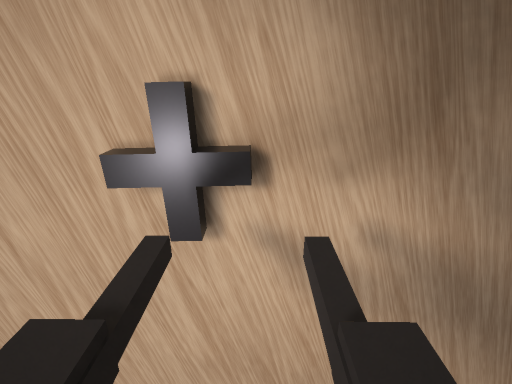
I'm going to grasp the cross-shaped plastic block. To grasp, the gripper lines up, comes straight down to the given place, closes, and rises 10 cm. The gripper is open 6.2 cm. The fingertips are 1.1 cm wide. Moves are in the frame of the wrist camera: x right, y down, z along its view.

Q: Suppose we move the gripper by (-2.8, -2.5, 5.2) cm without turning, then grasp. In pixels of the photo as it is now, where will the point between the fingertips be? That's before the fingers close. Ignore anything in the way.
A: (200, 192)

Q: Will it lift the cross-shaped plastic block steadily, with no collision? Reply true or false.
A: true

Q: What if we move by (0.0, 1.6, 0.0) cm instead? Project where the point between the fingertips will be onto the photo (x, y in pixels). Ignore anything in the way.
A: (237, 278)

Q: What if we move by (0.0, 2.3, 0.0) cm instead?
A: (237, 294)
